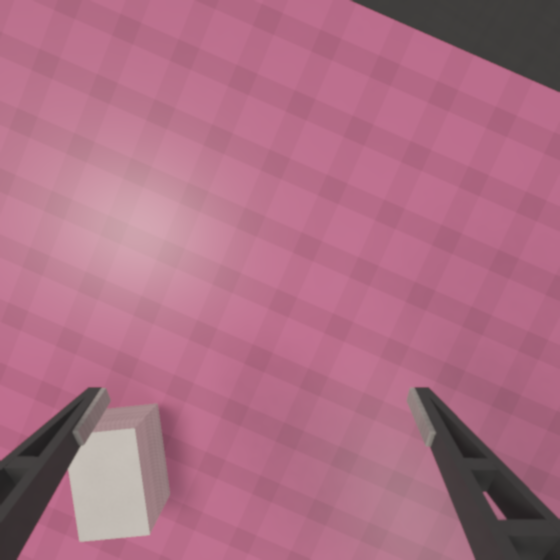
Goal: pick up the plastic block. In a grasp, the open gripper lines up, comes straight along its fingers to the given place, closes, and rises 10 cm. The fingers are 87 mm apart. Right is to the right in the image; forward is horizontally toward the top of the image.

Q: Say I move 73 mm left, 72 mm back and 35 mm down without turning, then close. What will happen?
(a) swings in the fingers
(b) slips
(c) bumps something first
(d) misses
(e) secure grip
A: d

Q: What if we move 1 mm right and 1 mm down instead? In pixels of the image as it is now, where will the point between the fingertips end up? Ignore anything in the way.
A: (261, 392)

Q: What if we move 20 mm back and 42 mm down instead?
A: (266, 399)

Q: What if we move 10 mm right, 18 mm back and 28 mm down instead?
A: (289, 410)
